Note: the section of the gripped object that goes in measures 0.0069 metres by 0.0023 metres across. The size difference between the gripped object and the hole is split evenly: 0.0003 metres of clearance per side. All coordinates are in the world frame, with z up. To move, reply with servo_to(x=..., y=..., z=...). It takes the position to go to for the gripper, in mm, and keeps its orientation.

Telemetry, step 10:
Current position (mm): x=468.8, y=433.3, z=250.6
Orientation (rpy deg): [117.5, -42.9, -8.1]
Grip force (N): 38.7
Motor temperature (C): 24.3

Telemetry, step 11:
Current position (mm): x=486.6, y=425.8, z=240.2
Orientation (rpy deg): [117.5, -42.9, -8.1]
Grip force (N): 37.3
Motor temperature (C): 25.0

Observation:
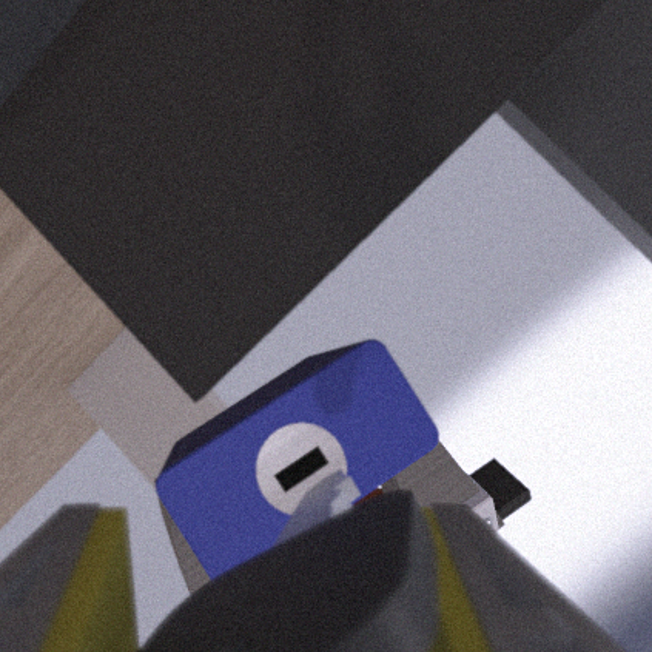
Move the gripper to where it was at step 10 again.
servo_to(x=468.8, y=433.3, z=250.6)
